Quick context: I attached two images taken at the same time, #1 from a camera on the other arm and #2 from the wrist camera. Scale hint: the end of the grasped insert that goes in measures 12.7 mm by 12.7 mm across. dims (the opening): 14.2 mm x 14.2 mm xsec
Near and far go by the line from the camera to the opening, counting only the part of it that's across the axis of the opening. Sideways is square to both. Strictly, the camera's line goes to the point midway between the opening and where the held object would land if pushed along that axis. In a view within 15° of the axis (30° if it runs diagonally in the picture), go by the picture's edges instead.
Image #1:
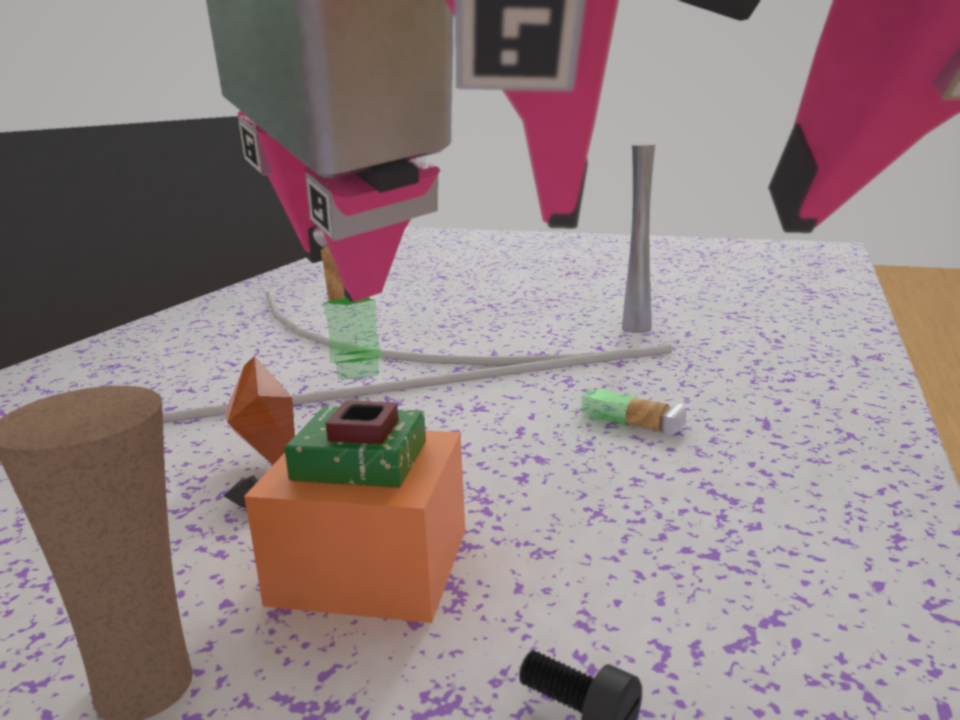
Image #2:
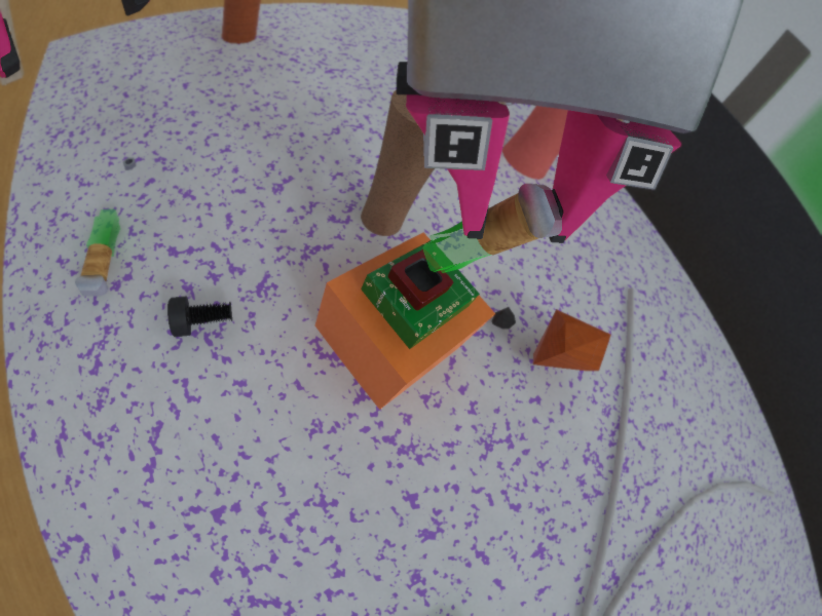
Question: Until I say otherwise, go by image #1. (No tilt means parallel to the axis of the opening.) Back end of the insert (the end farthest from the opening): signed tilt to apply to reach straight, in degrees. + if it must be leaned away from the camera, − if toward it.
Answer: -24°
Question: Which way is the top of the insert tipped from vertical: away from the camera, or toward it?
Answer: away
